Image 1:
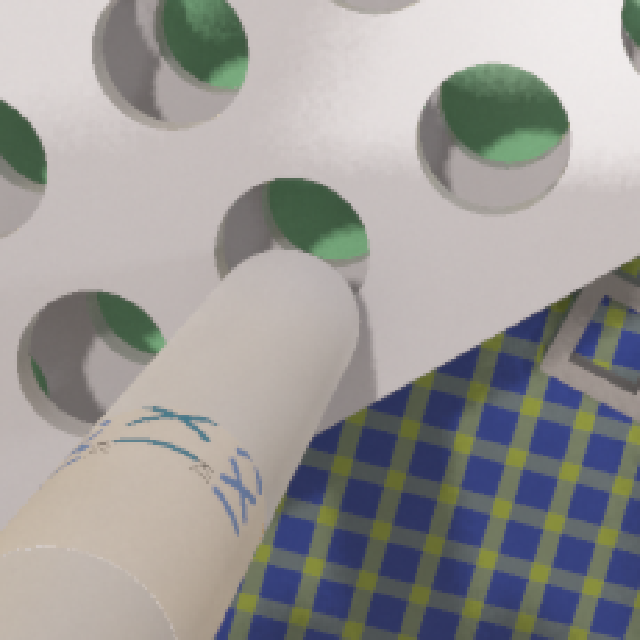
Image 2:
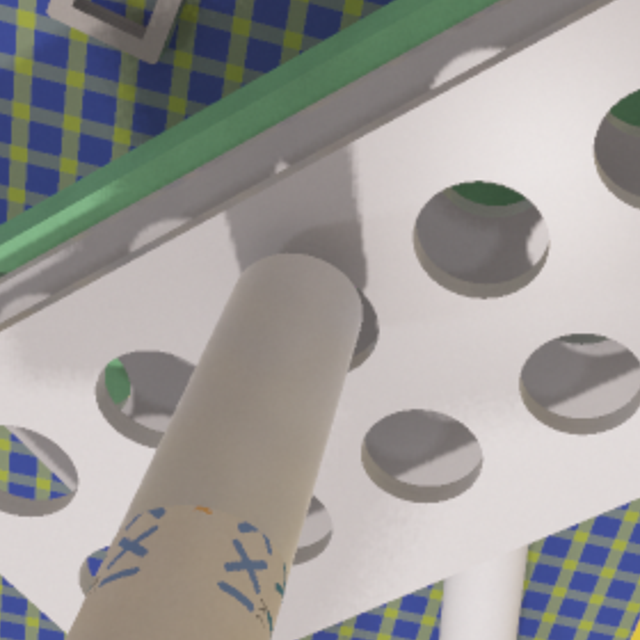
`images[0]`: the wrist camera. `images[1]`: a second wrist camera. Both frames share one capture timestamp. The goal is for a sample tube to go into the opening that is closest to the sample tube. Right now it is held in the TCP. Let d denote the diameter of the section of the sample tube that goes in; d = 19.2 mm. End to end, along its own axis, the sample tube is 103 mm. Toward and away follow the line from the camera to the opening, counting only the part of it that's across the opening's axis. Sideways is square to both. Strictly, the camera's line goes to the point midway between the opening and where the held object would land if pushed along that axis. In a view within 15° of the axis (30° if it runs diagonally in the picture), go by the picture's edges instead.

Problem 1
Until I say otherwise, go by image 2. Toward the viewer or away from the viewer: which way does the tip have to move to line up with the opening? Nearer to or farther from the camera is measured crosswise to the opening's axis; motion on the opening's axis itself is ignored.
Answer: Away
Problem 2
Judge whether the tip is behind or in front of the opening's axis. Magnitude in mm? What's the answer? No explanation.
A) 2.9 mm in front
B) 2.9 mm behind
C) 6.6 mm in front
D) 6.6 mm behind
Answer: C
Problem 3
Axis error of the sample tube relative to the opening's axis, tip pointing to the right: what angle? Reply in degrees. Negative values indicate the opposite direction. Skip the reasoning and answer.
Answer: 0
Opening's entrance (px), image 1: (292, 253)
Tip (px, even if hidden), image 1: (286, 320)
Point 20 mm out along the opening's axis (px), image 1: (254, 305)
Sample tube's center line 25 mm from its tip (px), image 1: (235, 396)
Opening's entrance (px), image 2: (313, 325)
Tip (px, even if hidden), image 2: (299, 304)
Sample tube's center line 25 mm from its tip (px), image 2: (257, 414)
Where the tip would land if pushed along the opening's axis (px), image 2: (306, 285)
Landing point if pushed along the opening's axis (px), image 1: (295, 306)
